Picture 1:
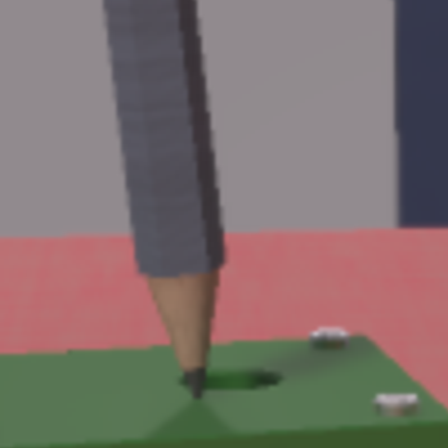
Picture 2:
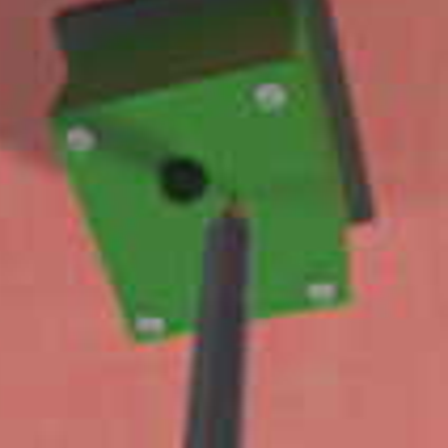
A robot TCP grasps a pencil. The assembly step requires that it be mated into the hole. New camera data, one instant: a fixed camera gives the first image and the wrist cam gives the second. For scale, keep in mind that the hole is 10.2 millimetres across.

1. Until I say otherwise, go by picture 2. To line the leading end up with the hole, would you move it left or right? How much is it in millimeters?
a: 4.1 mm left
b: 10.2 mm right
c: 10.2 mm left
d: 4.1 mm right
c
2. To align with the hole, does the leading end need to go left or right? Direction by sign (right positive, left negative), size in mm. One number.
-10.2
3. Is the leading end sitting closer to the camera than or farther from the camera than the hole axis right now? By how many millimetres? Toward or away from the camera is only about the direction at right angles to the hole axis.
Farther, 0.9 mm
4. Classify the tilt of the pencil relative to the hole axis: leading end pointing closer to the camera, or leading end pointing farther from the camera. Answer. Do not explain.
Closer
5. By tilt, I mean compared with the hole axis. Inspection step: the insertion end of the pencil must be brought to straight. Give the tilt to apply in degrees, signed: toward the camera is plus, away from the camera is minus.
-5°
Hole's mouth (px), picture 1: (230, 379)
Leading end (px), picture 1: (197, 397)
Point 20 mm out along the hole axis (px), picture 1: (225, 192)
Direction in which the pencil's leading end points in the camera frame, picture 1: [0.09, 0.96, 0.26]
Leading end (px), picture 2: (234, 194)
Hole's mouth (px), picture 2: (181, 181)
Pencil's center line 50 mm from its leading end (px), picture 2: (219, 369)
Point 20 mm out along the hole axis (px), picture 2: (170, 233)
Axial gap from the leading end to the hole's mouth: 0.2 mm
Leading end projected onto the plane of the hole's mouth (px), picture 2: (234, 193)
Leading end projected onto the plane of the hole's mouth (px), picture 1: (198, 399)
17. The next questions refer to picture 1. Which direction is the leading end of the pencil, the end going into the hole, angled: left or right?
right
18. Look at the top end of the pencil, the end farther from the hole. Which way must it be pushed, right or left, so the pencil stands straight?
Right
